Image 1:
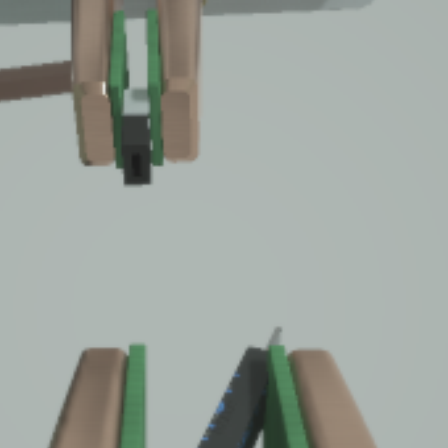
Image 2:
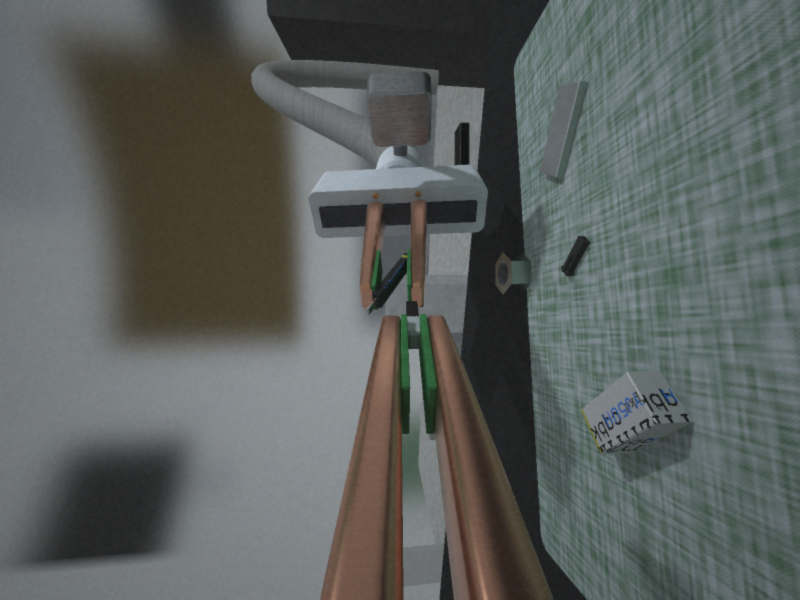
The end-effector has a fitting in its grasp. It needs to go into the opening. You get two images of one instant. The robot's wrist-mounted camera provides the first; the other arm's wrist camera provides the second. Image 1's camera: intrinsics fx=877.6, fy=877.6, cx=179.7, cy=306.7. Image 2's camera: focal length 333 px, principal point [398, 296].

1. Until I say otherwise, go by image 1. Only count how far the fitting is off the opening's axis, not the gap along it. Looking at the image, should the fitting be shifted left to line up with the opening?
Yes

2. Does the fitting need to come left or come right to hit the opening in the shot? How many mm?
Left, 20 mm

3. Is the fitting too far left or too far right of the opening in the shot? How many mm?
Right, 20 mm

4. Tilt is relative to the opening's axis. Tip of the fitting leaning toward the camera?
No

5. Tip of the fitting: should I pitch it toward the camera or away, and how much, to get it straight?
Toward, 9°

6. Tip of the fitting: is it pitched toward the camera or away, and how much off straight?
Away, 9°

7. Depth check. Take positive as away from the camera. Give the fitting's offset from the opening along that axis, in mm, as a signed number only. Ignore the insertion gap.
+18

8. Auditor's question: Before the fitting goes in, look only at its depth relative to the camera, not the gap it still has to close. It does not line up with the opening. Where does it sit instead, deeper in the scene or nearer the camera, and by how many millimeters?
Deeper in the scene, 18 mm

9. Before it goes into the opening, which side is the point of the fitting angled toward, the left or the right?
It's angled toward the right.

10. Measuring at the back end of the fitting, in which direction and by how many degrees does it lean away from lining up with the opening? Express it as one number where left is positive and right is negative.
+20°

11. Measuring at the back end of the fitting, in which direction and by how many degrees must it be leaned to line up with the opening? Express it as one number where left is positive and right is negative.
-20°
